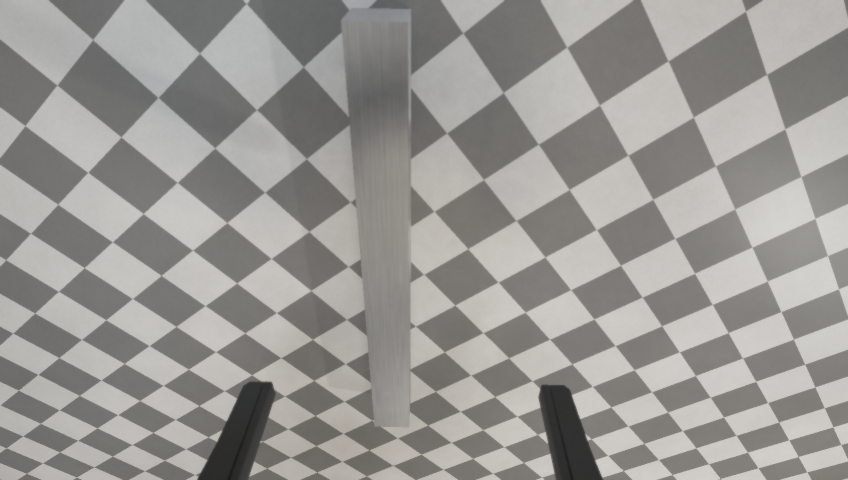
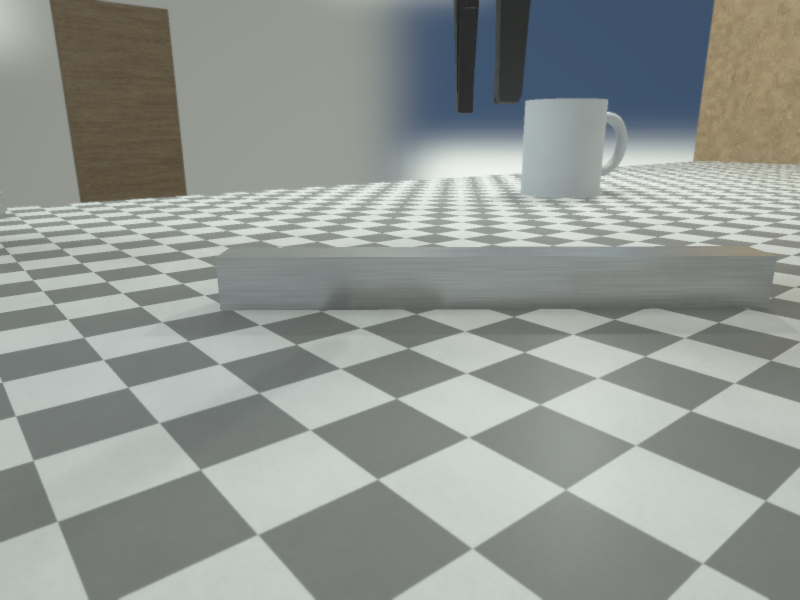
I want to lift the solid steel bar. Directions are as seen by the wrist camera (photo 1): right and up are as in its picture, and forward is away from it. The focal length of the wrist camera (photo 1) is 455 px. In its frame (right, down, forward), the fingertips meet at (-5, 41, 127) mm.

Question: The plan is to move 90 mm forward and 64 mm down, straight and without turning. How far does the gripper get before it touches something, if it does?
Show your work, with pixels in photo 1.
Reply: Path of the gripper's tip: (406, 388) to (413, 461)
Height above the table: 63 mm to 29 mm
Nothing is in the way.
Answer: All the way
